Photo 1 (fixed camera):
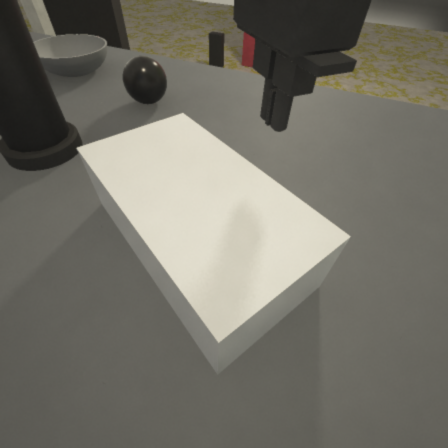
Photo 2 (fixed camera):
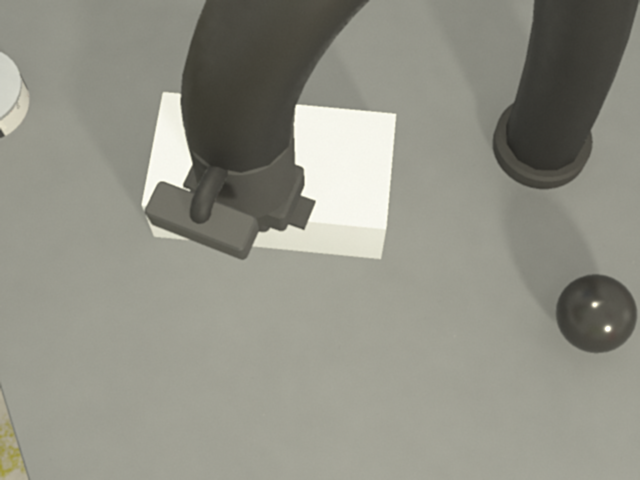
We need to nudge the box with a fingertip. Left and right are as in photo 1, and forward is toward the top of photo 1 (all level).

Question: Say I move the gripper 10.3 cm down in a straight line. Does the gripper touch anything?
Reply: Yes
